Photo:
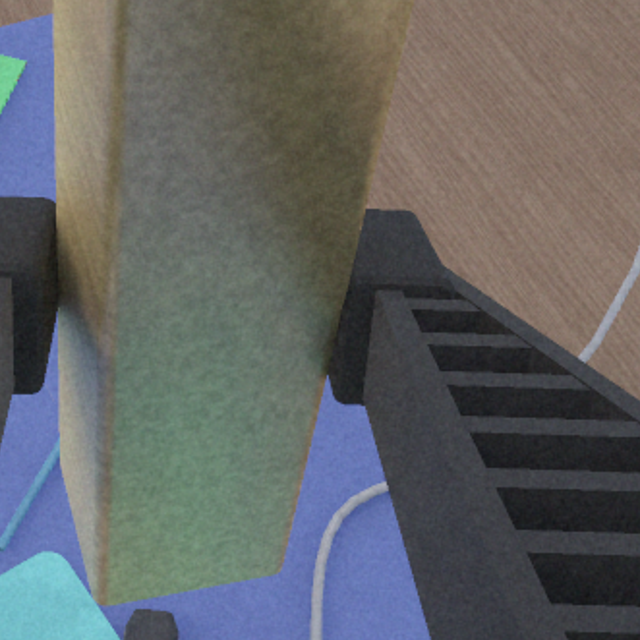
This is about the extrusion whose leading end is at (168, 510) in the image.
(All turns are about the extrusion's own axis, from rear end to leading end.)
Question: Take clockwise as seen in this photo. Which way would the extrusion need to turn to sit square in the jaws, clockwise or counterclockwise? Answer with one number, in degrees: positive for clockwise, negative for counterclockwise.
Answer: 15

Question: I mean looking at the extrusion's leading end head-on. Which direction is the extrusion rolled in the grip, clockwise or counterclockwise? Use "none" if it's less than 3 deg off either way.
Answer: Clockwise

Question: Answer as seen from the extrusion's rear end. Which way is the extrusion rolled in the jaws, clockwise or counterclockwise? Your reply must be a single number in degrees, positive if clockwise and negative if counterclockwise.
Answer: -15
